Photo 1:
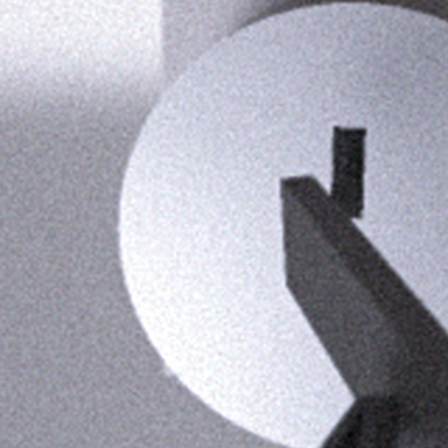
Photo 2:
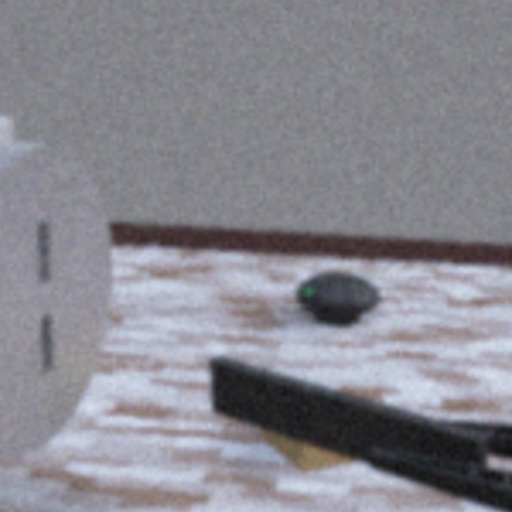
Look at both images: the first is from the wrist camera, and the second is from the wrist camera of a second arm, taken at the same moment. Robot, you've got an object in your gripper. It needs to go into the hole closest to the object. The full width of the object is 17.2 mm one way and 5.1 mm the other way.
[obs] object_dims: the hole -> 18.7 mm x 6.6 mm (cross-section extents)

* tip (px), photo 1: [298, 229]
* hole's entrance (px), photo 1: [348, 173]
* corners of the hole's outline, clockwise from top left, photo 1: [332, 126], [366, 128], [362, 219], [330, 217]
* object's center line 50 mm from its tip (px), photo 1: [393, 362]
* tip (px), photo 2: [215, 383]
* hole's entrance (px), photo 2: [47, 344]
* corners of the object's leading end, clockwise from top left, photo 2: [208, 360], [219, 354], [221, 406], [210, 412]
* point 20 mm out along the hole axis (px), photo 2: [103, 353]
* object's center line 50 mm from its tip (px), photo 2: [350, 426]
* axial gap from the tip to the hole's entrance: 56.1 mm
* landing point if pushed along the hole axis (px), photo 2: [52, 357]
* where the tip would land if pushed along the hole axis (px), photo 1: [334, 147]
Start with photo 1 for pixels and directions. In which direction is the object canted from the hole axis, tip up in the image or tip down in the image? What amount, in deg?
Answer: up, 2.2 degrees
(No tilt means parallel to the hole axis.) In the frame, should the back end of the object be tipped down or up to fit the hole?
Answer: up
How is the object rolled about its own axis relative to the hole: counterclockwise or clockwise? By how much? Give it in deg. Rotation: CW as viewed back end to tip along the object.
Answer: counterclockwise, 4.1 degrees
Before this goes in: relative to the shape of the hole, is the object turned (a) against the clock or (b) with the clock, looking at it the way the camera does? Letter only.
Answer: a
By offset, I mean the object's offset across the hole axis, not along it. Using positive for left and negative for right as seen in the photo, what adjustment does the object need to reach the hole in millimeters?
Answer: -2.4 mm
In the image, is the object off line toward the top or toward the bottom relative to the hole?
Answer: Toward the top
